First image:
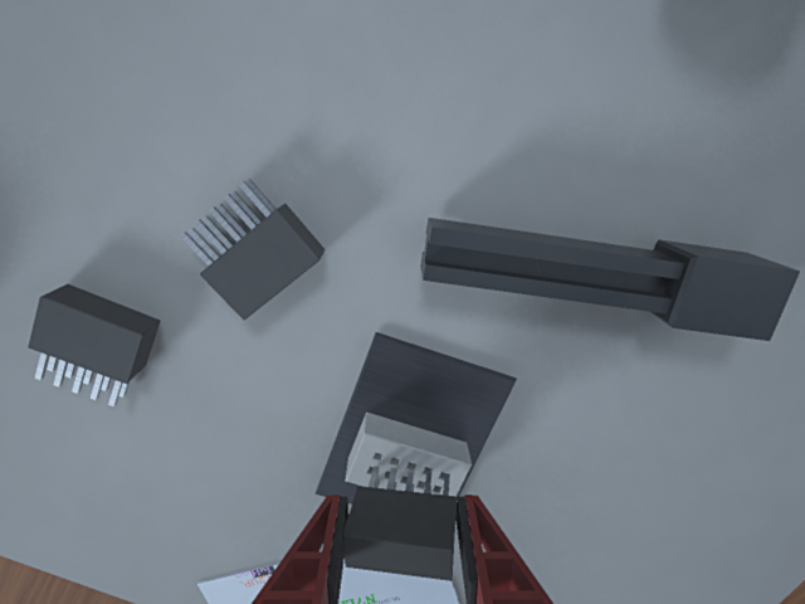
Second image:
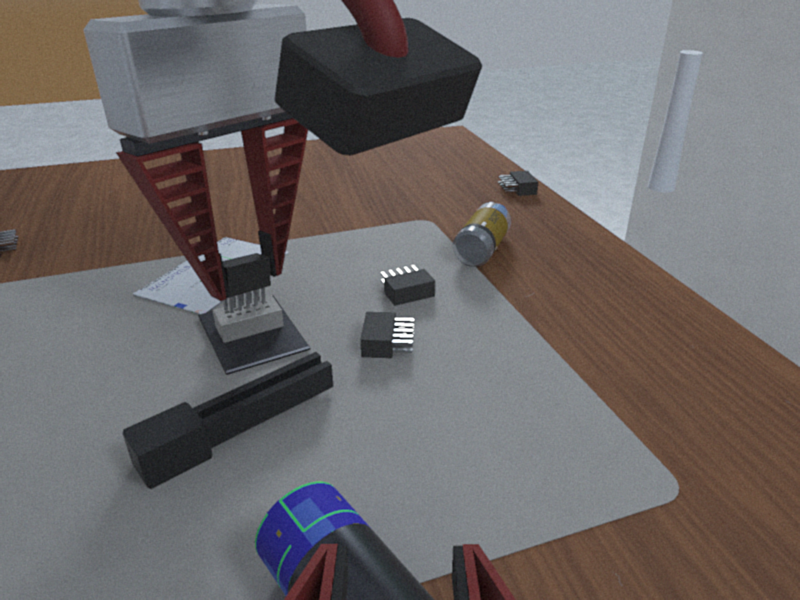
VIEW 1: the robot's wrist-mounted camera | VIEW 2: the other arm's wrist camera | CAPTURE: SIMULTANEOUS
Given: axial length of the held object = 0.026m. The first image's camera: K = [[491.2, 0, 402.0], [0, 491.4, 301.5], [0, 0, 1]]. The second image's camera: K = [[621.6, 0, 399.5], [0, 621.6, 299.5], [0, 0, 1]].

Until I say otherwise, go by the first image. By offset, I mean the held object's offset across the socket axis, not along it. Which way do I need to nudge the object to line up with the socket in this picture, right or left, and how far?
Left, 0.9 mm
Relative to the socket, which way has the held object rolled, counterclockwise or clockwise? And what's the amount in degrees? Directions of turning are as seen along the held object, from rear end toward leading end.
Counterclockwise, 20°
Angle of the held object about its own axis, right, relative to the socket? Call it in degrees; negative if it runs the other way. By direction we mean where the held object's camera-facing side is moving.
-20
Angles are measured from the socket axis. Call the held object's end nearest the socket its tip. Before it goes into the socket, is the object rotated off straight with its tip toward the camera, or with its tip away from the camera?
It's rotated with its tip toward the camera.
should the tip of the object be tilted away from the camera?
yes
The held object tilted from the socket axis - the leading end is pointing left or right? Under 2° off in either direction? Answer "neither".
Right
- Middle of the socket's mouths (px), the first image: x=408, y=473
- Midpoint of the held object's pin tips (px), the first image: x=411, y=478
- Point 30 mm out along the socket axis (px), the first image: x=412, y=559
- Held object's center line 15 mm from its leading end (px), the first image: x=404, y=520
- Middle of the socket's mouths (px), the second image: x=247, y=309
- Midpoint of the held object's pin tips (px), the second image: x=245, y=306
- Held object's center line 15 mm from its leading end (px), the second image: x=243, y=280
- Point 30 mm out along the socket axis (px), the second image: x=239, y=259
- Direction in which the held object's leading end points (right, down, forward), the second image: [-0.04, 0.93, 0.37]
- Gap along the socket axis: 2.2 mm
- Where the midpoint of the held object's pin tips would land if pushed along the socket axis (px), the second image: x=245, y=309
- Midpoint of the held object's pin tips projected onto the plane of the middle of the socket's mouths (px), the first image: x=411, y=473
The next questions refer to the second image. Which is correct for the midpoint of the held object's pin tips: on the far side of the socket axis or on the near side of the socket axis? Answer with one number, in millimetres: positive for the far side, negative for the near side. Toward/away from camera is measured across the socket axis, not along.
-0.5
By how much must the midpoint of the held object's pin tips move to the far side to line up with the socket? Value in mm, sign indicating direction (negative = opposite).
0.5
